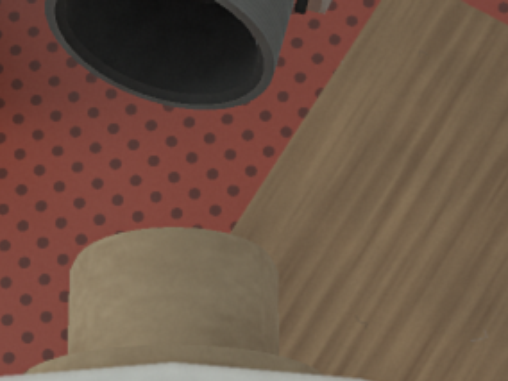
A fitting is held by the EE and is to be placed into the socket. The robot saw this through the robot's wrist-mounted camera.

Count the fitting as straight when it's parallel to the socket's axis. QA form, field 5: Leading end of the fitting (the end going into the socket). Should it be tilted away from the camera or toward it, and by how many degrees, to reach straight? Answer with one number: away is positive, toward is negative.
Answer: -4°
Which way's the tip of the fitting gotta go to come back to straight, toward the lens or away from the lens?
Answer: Toward
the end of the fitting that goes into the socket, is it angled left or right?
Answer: left
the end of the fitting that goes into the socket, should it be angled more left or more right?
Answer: right
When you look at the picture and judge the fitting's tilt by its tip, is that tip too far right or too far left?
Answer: The tip is too far left.
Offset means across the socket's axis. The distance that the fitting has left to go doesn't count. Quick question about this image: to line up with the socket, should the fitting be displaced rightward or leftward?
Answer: It should be displaced leftward.
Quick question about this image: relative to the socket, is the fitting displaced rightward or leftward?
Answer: It's displaced rightward.
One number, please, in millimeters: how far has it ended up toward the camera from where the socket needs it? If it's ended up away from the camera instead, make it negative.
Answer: +2.0 mm
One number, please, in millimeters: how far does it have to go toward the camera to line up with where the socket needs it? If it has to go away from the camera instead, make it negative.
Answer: -2.0 mm
